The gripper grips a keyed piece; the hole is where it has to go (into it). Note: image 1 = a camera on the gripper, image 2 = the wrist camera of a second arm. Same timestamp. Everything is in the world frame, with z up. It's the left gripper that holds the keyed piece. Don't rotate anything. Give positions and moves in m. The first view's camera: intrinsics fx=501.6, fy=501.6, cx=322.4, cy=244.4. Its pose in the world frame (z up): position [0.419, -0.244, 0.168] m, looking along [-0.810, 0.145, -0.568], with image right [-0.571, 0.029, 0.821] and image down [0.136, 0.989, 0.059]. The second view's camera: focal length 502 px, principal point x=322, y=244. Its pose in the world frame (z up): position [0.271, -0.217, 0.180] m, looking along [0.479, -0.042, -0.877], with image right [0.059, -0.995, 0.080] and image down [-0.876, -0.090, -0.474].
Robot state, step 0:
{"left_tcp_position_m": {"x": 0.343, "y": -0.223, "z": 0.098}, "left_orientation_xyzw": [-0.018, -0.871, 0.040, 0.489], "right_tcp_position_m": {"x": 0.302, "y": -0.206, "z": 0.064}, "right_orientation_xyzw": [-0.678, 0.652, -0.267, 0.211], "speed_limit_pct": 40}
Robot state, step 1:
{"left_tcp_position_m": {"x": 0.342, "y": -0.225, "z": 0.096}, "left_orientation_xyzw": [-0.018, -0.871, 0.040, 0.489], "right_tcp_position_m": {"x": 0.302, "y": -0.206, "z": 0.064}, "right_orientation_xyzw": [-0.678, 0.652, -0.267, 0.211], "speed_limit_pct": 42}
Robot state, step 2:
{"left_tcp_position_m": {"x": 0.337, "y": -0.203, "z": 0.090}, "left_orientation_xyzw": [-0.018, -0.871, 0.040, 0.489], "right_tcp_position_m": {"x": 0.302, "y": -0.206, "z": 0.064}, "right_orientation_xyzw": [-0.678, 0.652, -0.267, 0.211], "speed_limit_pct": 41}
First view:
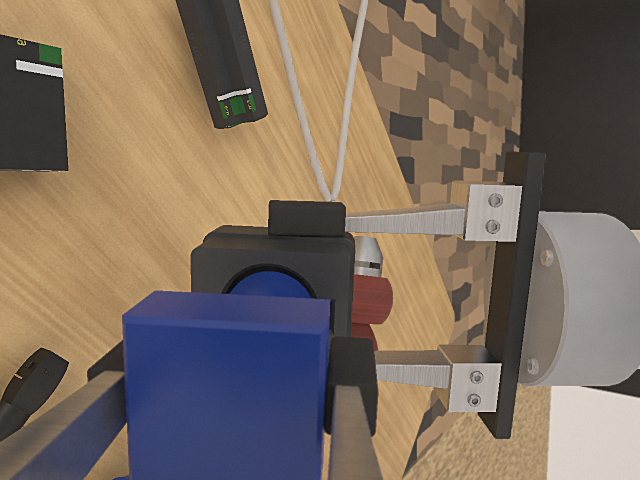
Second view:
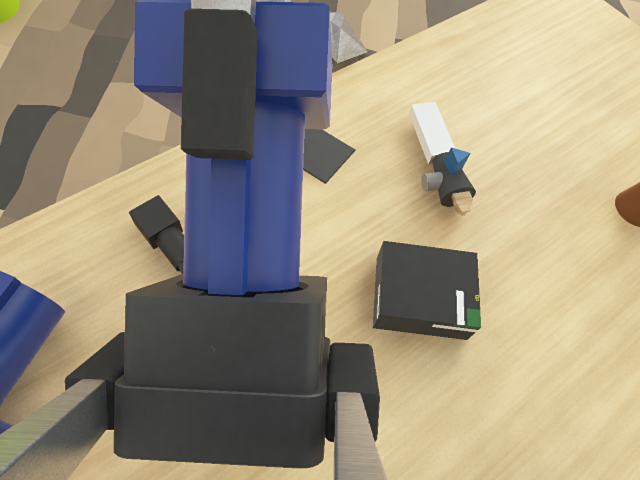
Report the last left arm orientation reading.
[-0.018, -0.871, 0.040, 0.489]
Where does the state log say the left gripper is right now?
{"x": 0.337, "y": -0.203, "z": 0.090}
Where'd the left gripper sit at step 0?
{"x": 0.343, "y": -0.223, "z": 0.098}
